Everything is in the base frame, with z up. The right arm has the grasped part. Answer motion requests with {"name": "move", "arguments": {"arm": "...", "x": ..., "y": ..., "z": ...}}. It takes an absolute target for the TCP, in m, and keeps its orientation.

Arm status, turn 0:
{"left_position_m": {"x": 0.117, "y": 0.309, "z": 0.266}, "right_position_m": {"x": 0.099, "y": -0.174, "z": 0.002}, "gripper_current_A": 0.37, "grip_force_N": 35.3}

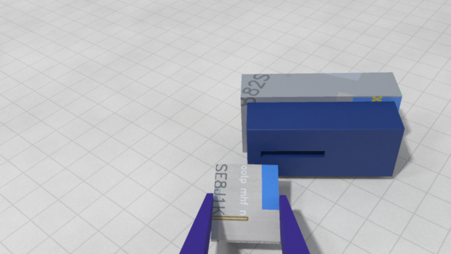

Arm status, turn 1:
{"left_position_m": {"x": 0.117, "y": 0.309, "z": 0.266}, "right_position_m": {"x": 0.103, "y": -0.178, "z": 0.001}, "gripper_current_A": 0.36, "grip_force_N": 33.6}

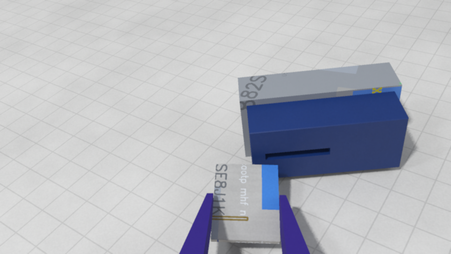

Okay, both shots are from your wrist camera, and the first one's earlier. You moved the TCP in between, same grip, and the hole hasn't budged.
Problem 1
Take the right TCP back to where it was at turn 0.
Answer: {"name": "move", "arguments": {"arm": "right", "x": 0.099, "y": -0.174, "z": 0.002}}
